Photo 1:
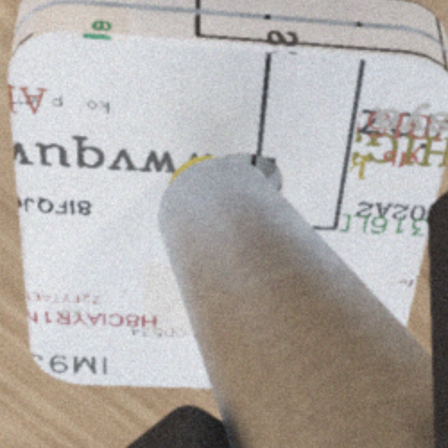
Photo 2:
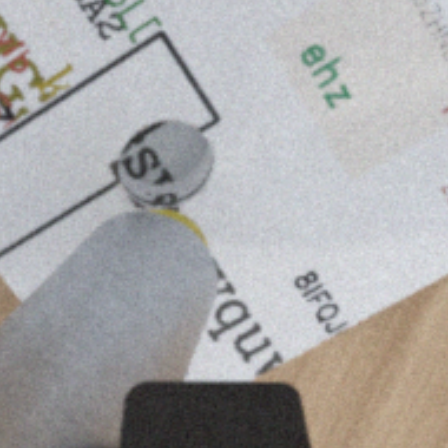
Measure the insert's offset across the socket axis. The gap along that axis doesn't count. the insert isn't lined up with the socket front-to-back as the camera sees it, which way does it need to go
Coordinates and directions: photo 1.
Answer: back, away from the camera
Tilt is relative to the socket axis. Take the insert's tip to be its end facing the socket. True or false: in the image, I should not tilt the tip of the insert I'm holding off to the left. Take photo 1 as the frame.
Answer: True
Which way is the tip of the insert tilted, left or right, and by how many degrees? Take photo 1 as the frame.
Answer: Left, 15 degrees
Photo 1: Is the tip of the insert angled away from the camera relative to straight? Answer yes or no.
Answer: yes
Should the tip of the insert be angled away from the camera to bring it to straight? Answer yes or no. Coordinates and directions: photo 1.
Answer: no
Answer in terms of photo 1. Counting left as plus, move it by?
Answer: -4 mm
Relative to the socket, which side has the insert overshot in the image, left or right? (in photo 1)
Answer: Left
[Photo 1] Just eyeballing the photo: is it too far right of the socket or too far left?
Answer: It's too far left.
